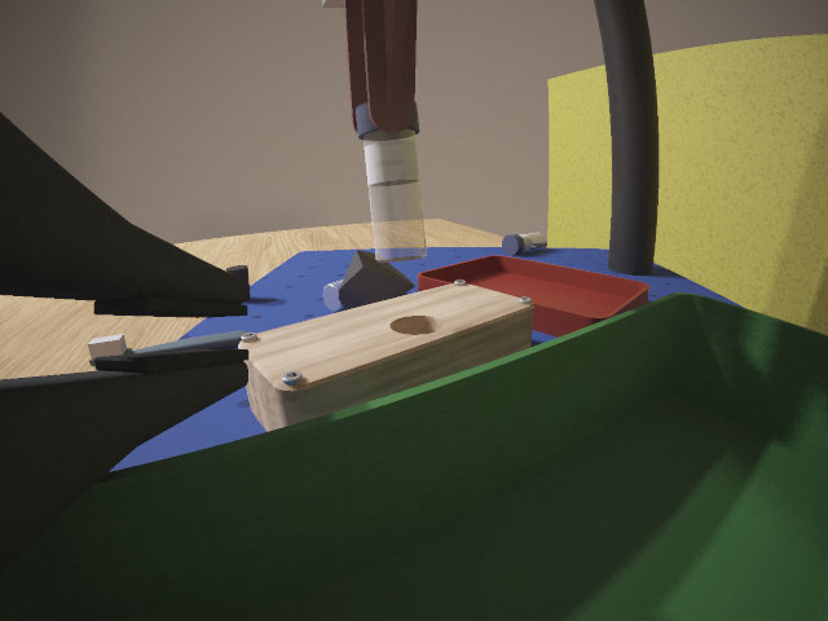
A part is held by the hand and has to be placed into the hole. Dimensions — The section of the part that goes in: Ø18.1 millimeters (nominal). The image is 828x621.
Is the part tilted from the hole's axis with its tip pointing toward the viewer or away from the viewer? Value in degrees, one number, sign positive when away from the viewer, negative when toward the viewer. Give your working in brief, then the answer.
If it were straight, the part would be seen about 78° from end-on
It's seen about 85° from end-on
Its upper end leans 85 - 78 = 7° away from the viewer, so its tip points toward the viewer
Final answer: -7
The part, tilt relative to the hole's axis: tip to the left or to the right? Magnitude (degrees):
Right, 4°
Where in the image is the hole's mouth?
(416, 324)
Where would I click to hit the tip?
(401, 259)
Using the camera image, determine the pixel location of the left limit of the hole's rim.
(389, 325)
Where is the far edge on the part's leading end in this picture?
(402, 257)
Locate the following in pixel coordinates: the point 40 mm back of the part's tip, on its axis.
(390, 147)
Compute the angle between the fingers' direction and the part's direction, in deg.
8°
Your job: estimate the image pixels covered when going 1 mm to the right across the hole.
2.6
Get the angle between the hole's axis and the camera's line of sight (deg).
69°
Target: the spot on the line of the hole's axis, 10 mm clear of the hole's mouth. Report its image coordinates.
(416, 299)
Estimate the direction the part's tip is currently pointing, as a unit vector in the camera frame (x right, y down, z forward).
[0.10, 0.97, 0.22]
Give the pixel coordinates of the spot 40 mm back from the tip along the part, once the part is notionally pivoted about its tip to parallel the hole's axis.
(398, 145)
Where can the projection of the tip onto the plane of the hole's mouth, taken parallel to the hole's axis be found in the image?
(403, 328)
